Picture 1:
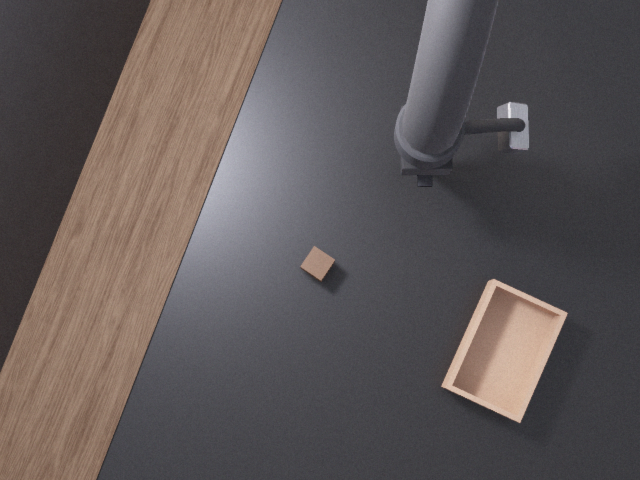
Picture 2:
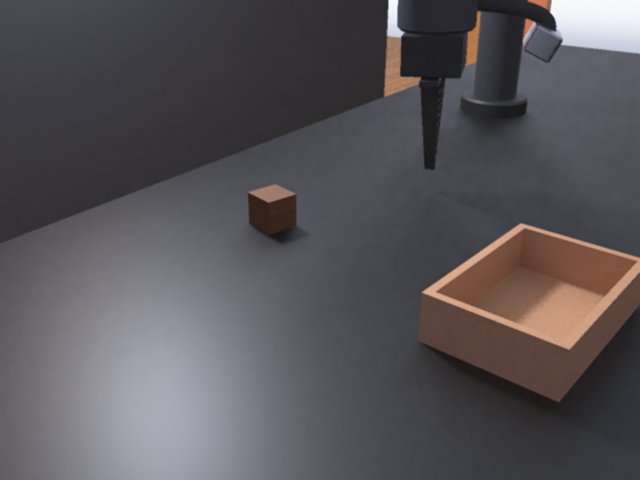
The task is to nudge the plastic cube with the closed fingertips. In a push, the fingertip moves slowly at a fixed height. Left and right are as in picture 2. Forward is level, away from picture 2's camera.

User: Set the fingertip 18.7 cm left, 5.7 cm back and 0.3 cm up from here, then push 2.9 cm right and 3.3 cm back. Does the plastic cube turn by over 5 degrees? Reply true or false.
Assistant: true
